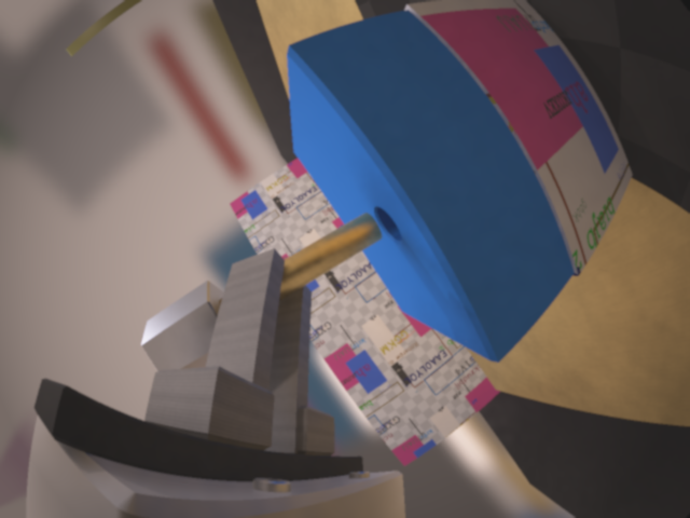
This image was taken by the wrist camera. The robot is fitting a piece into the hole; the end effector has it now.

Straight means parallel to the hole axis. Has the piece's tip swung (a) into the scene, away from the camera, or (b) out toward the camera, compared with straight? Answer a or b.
a

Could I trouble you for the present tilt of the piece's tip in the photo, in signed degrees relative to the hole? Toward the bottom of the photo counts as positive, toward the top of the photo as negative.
+4°

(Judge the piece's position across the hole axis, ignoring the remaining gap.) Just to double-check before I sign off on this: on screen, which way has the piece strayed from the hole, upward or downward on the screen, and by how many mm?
Upward, 2.5 mm

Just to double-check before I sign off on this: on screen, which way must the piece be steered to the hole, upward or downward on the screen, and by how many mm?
Downward, 2.5 mm

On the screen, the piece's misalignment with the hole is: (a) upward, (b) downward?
(a) upward
